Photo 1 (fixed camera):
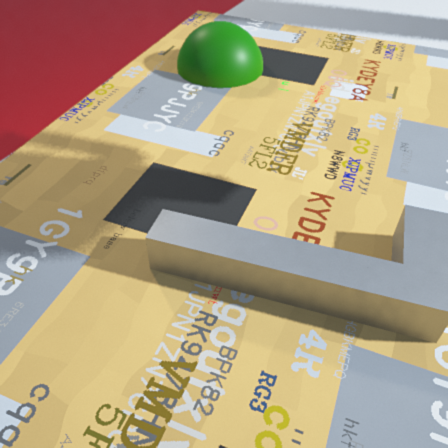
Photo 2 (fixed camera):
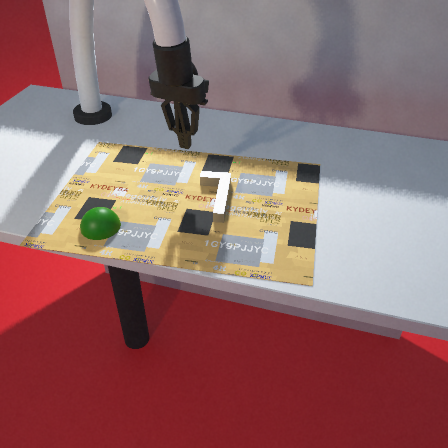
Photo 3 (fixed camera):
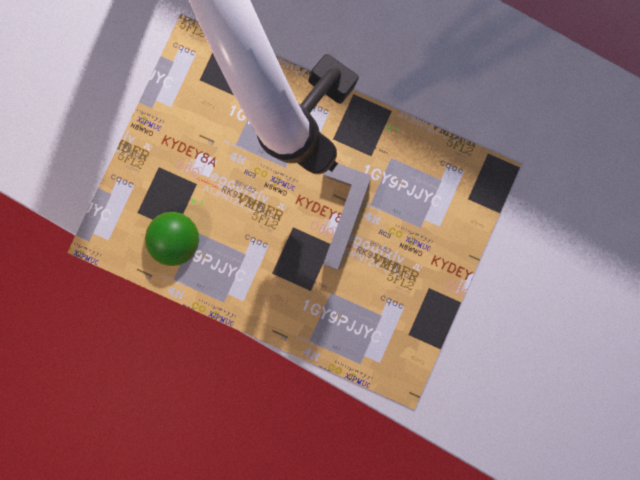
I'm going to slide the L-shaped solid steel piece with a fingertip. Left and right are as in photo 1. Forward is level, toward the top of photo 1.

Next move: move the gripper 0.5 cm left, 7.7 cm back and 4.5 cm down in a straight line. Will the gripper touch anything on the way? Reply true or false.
false
